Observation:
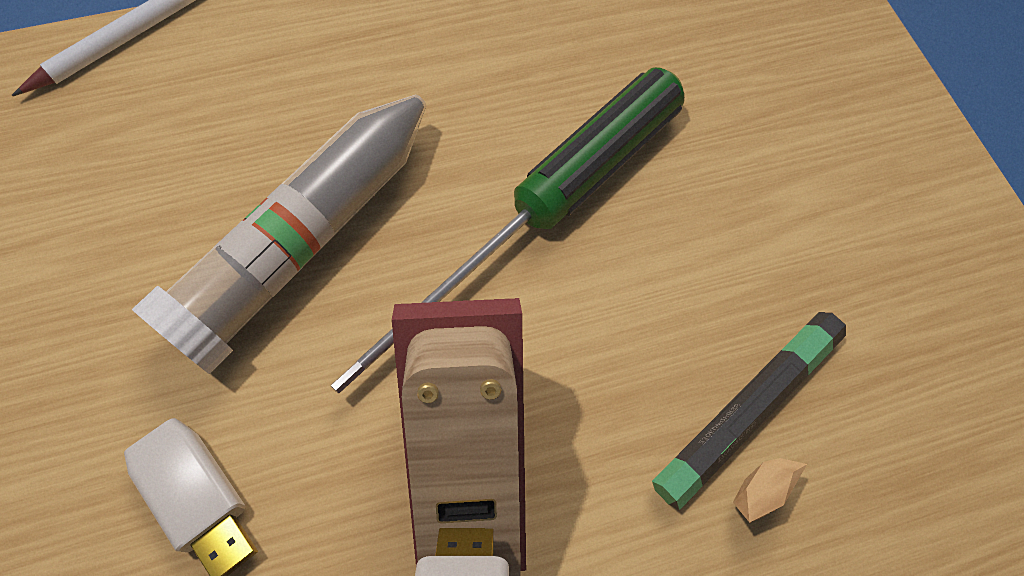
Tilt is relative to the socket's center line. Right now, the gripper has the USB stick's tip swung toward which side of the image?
Right
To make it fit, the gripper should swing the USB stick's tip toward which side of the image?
Left
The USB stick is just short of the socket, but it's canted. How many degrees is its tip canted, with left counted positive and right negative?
-4°
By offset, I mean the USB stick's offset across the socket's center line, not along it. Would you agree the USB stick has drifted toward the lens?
No
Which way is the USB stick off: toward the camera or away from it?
Away from the camera, 2.8 mm.
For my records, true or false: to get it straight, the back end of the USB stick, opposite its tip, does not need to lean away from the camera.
False
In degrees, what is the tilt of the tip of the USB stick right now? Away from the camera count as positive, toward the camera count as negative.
+5°
